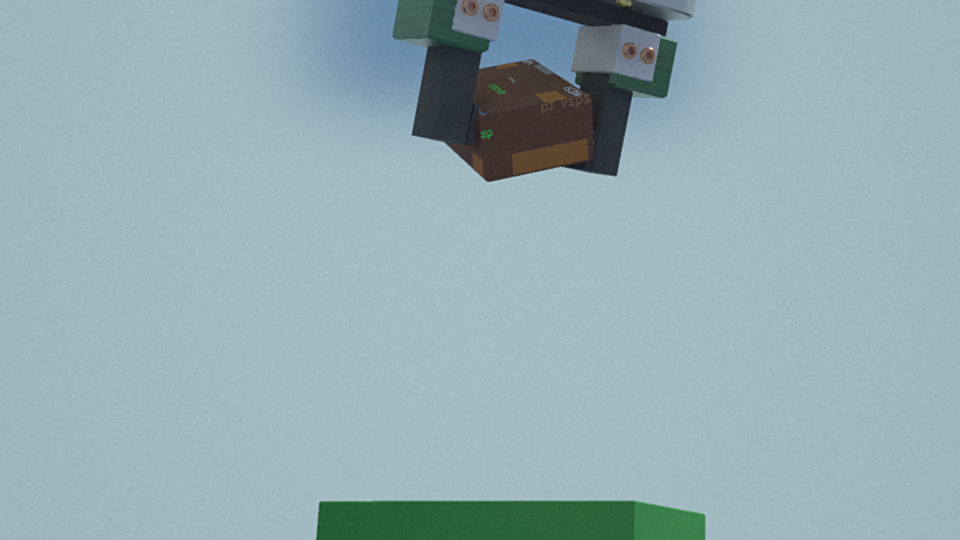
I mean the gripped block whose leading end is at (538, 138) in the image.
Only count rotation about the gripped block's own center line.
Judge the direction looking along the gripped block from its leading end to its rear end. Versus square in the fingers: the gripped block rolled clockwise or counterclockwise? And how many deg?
23.8° counterclockwise

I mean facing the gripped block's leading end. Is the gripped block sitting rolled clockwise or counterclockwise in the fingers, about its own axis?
Counterclockwise

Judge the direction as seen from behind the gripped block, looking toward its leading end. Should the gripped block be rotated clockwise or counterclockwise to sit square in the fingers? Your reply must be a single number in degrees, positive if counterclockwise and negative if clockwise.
23.8

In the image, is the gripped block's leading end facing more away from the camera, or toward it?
Toward

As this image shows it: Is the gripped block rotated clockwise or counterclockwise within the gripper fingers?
Counterclockwise
